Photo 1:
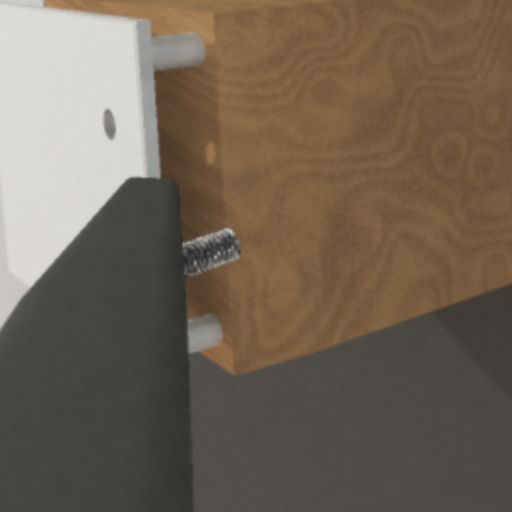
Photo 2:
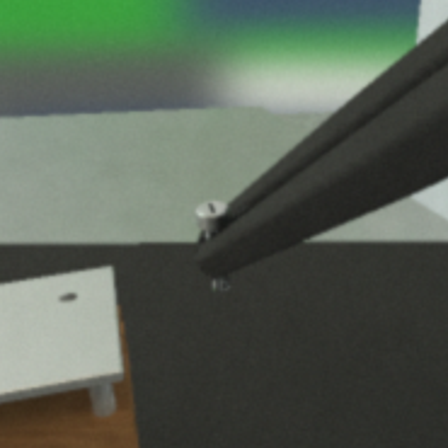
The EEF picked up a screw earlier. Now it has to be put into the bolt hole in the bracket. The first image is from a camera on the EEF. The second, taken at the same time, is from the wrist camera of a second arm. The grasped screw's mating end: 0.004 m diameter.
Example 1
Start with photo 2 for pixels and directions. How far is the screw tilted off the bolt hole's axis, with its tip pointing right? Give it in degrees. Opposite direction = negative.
2

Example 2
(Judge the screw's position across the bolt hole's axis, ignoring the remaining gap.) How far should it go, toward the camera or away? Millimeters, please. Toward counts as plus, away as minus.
-9.0 mm

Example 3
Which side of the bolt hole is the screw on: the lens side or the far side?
the lens side

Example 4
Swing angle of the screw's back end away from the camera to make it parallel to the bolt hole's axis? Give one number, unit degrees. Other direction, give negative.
8

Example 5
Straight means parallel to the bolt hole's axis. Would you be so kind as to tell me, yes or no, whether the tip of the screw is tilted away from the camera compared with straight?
Yes

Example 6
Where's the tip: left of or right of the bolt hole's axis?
right

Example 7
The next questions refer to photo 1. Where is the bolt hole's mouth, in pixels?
(109, 124)

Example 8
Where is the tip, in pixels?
(232, 243)

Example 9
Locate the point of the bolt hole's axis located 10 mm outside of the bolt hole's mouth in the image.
(46, 133)

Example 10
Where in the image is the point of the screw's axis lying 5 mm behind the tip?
(196, 256)

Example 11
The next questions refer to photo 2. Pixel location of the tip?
(221, 286)

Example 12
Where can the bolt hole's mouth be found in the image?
(68, 297)

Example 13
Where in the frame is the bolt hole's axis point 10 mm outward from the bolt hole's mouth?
(60, 261)

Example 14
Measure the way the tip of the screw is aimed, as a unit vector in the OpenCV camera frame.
[0.12, 0.85, 0.52]

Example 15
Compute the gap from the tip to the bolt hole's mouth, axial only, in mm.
0.4

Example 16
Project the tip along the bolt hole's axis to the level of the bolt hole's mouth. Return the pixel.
(221, 288)

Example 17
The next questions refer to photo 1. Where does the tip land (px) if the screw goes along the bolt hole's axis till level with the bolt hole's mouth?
(235, 242)

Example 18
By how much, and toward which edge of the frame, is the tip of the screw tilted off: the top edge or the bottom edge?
7° toward the top edge

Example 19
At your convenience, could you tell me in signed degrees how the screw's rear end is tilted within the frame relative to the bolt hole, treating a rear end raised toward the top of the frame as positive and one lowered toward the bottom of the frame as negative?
-7°
